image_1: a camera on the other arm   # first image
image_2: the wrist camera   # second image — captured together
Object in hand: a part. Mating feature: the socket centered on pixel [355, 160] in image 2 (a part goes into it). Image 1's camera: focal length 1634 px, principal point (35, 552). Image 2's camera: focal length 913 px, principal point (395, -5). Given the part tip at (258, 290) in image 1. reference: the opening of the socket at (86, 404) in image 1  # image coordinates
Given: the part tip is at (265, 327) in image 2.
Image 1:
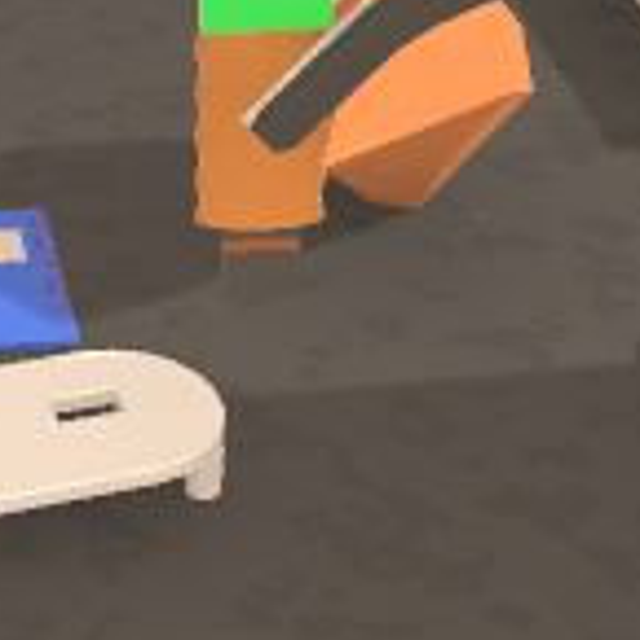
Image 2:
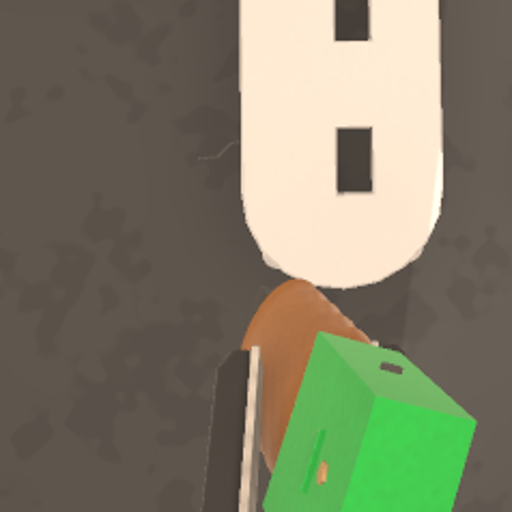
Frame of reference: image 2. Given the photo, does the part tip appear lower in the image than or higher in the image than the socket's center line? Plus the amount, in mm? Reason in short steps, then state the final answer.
Tip at (265, 327), socket at (355, 160)
Gap along the axis ≈ 23.0 mm
Pushed straight in, it lands at (266, 283)
Its miss has a component of 120.8 px down in the image
Scale that way ≈ 6.76 px/mm
Offset = 120.8 / 6.76 = 17.9 mm
So: lower, 17.9 mm
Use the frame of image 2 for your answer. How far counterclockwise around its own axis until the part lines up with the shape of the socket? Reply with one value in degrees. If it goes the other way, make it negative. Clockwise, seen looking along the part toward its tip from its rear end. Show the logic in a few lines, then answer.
Across its tip, its midline runs from (253, 364) to (277, 291)
Matched to the socket, that would run from (266, 365) to (265, 290)
So it's rolled about 20° clockwise
So: 20
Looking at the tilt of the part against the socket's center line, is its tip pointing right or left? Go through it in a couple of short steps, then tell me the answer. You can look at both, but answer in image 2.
Tip at (265, 327)
30 mm back along its center line: (324, 413)
If it were straight, that would be at (264, 421)
The difference has a component of 59.8 px right
At about 10.96 px/mm, that's 59.8 / 10.96 = 5.5 mm
Its rear end leans asin(5.5 / 30) = 11° that way, so its tip points left
So: left
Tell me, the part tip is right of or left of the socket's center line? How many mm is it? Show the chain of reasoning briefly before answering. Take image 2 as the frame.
Tip at (265, 327), socket at (355, 160)
Gap along the axis ≈ 23.0 mm
Pushed straight in, it lands at (266, 283)
Its miss has a component of 88.0 px left
Scale that way ≈ 6.68 px/mm
Offset = 88.0 / 6.68 = 13.2 mm
So: left, 13.2 mm
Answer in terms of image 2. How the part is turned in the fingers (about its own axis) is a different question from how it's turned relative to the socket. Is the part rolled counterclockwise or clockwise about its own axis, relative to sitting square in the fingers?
clockwise
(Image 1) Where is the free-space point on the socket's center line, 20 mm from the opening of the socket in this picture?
(92, 280)
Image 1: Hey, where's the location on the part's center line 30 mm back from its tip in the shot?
(263, 53)
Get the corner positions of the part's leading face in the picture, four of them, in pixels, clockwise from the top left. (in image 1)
(221, 284), (291, 282), (295, 295), (224, 298)
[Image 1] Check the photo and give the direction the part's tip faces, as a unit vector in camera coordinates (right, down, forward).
[0.05, 0.87, 0.49]
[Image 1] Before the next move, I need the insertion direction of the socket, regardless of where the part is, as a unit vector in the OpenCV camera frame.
[-0.02, 0.77, 0.63]
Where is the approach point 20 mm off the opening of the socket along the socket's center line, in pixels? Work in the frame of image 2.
(369, 176)
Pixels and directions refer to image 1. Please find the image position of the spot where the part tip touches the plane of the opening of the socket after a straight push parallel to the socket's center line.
(240, 435)
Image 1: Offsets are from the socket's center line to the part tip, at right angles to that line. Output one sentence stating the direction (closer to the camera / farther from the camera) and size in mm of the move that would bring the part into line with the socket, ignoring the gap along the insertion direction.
Move it 4.9 mm farther from the camera.
